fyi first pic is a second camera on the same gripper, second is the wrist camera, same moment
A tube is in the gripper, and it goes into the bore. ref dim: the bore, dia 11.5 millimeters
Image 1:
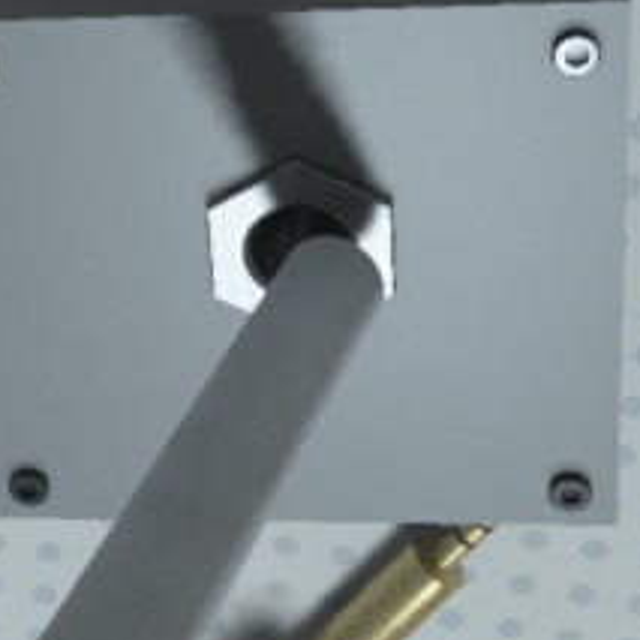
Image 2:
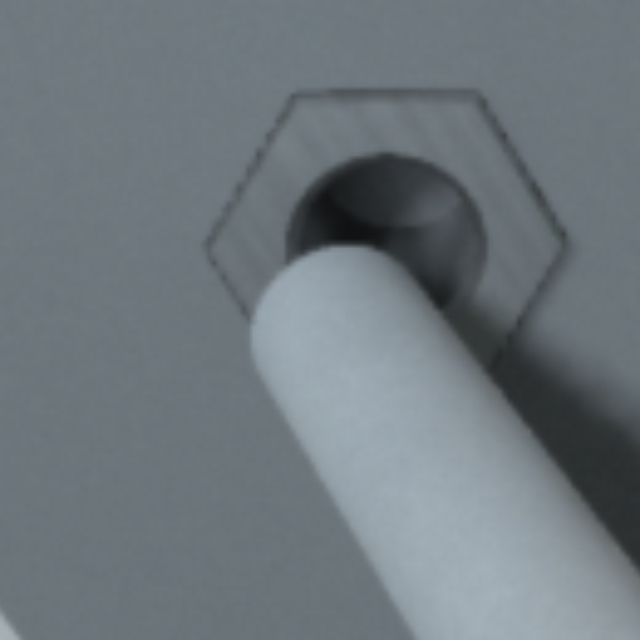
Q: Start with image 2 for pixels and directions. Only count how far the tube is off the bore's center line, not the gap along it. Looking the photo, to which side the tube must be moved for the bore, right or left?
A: Right
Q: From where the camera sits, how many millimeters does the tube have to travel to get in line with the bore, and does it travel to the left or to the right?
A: 2 mm, to the right
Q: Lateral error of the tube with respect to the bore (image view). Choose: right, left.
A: Left
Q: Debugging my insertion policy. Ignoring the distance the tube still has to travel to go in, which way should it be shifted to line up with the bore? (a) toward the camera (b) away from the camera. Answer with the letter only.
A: a
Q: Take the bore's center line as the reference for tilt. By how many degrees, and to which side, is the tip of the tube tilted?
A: 16° to the left
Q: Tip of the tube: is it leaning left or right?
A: Left.
